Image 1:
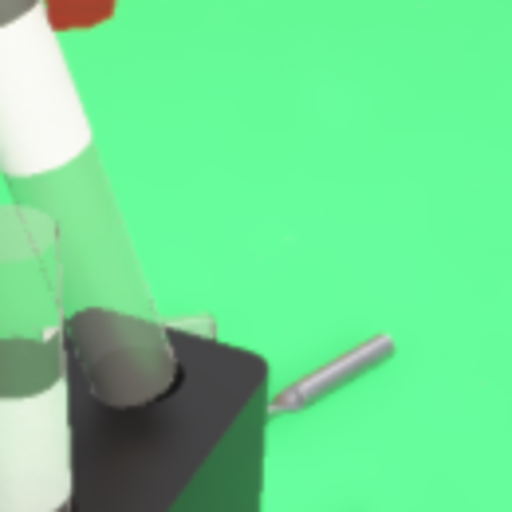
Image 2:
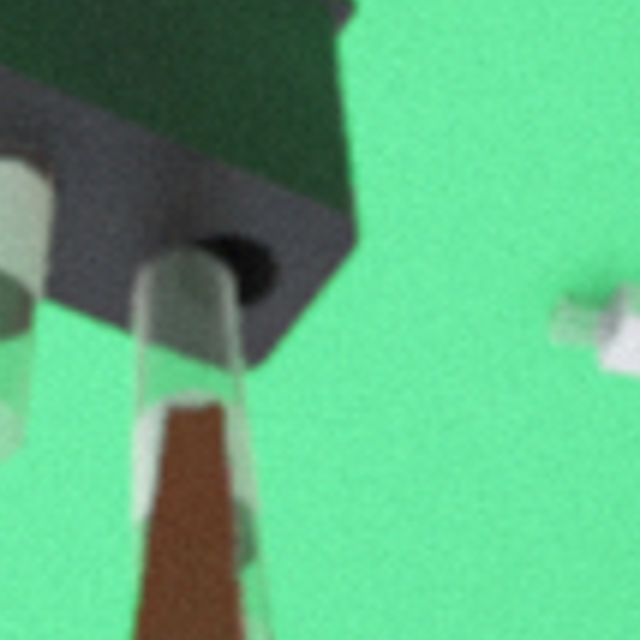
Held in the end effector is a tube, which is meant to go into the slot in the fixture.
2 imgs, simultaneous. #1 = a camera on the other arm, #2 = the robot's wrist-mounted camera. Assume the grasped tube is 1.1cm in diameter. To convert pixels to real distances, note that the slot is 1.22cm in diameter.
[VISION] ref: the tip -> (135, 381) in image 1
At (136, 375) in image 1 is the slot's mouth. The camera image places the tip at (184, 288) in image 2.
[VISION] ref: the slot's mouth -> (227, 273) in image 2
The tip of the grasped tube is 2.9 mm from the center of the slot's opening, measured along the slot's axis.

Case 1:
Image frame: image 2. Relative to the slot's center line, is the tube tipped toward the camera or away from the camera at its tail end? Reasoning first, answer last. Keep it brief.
Tip at (184, 288)
20 mm back along its center line: (188, 371)
If it were straight, that would be at (181, 415)
The difference has a component of 38.5 px toward the camera
At about 6.55 px/mm, that's 38.5 / 6.55 = 5.9 mm
Its tail end leans asin(5.9 / 20) = 17° that way, so its tip points away from the camera
So: Toward

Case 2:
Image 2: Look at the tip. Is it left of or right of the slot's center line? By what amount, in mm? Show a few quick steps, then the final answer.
Tip at (184, 288), slot at (227, 273)
Gap along the axis ≈ 2.9 mm
Pushed straight in, it lands at (184, 271)
Its miss has a component of 43.7 px left
Scale that way ≈ 8.62 px/mm
Offset = 43.7 / 8.62 = 5.1 mm
So: Left, 5.1 mm

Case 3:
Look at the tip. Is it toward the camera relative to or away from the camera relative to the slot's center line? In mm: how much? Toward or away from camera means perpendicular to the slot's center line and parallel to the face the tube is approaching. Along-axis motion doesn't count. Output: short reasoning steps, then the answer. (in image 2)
Image 2: tip at (184, 288), slot at (227, 273)
Image 1: tip at (135, 381), slot at (136, 375)
Let g be the gap along the axis, d the offset away from image 2's camera, and s the offset to the right in image 2
s ≈ -5.1 mm
In image 2 it looks 1.7 mm out along the axis: 0.67 g + 0.74 d + 0.01 s = 1.7
In image 1 it looks -0.1 mm across the axis (right is positive): 1.0 d - 0.02 s = -0.1
Solving: g = 2.8 mm, d = -0.2 mm
So: Toward, 0.2 mm

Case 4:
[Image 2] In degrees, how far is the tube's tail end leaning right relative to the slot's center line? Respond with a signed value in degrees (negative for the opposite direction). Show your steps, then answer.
Tip at (184, 288)
20 mm back along its center line: (188, 371)
If it were straight, that would be at (181, 415)
The difference has a component of 7.1 px right
At about 9.6 px/mm, that's 7.1 / 9.6 = 0.7 mm
Its tail end leans asin(0.7 / 20) = 2° that way, so its tip points left
So: 2
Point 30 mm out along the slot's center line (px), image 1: (134, 172)
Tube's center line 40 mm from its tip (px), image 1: (26, 103)
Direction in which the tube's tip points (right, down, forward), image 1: [0.34, 0.80, 0.50]
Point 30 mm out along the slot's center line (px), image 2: (230, 467)
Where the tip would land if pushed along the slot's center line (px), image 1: (135, 399)
